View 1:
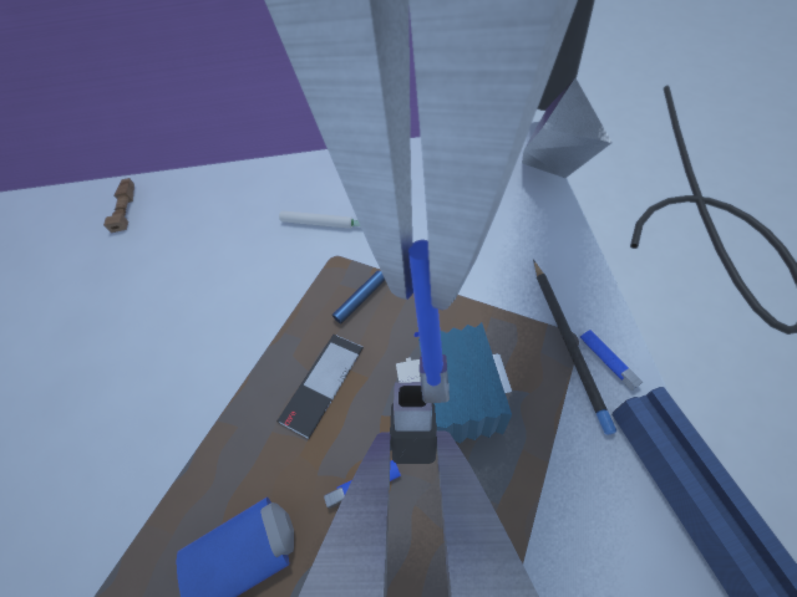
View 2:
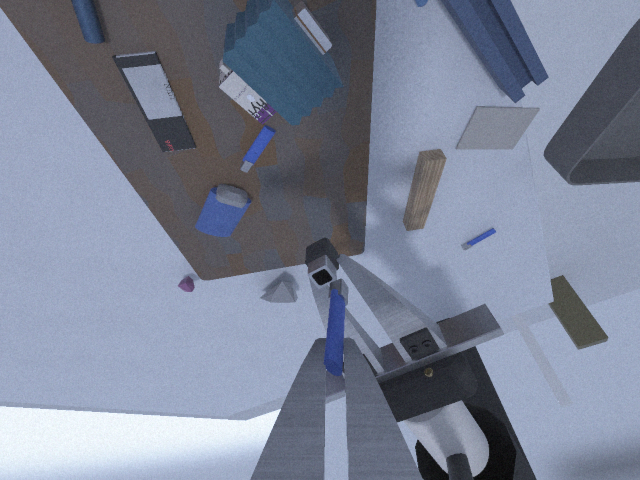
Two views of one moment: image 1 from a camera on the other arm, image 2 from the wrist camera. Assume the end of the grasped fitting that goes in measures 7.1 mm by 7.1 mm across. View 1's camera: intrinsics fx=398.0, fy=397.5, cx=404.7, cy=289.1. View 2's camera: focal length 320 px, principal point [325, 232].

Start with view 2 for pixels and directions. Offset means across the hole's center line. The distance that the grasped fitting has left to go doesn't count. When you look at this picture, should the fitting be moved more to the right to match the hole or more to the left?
left

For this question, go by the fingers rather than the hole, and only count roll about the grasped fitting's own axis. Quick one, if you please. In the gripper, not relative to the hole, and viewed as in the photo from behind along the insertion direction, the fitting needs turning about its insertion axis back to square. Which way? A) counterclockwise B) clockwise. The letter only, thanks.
B

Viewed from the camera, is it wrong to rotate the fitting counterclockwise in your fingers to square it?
Yes

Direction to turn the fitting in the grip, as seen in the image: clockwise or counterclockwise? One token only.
clockwise

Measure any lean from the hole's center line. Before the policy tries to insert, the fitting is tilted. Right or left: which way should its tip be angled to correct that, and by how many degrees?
Left, 6 degrees

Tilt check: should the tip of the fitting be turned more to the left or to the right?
left
